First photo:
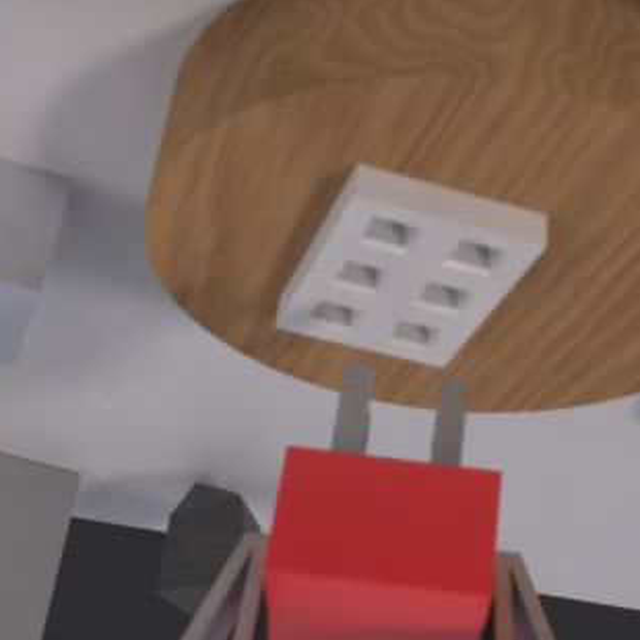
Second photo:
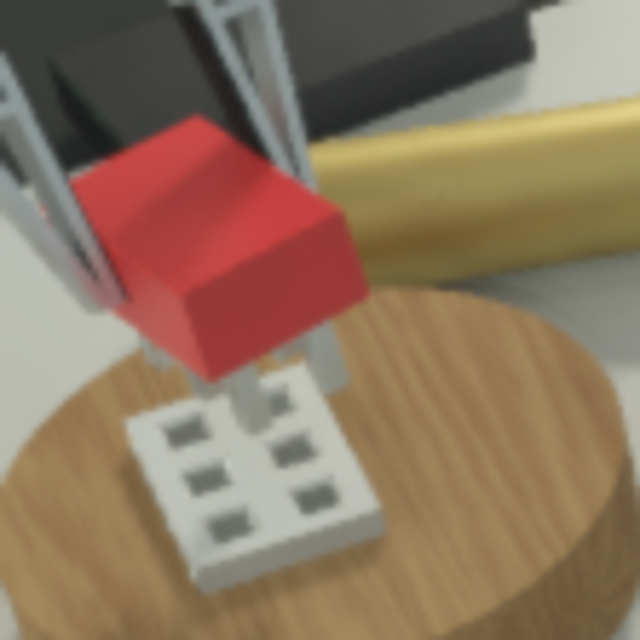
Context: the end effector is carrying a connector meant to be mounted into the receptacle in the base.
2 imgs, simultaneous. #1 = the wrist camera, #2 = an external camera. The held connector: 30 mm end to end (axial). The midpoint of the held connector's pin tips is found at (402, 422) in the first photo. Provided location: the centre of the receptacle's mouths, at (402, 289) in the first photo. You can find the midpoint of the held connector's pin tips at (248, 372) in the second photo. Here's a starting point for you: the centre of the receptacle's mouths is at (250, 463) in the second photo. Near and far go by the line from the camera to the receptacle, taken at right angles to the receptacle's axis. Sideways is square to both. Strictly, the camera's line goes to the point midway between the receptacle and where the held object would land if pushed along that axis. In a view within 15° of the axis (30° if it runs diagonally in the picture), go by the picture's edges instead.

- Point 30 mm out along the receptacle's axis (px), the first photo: (380, 497)
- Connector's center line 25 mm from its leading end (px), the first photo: (377, 607)
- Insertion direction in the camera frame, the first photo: [0.06, -0.80, 0.59]
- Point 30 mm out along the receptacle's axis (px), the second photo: (203, 299)
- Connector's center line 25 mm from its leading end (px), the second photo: (198, 229)
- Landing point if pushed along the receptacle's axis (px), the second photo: (276, 469)
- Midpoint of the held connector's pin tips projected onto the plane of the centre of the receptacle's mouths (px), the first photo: (414, 304)

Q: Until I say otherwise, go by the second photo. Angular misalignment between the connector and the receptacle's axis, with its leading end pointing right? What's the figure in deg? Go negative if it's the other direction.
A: 2.8

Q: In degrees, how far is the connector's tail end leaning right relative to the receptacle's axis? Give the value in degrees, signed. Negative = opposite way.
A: -2.8

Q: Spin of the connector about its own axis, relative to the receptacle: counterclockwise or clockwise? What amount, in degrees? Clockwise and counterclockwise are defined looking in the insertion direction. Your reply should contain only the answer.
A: Counterclockwise, 16.7°

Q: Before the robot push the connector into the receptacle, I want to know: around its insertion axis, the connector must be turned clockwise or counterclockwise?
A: Clockwise

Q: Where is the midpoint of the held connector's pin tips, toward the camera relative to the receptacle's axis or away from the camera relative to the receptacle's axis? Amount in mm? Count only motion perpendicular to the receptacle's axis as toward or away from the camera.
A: Toward, 2.8 mm

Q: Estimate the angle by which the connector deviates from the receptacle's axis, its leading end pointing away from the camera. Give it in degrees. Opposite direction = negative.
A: -2.3

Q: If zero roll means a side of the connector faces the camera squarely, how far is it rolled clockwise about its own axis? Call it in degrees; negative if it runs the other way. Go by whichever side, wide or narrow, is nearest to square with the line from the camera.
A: -21.2
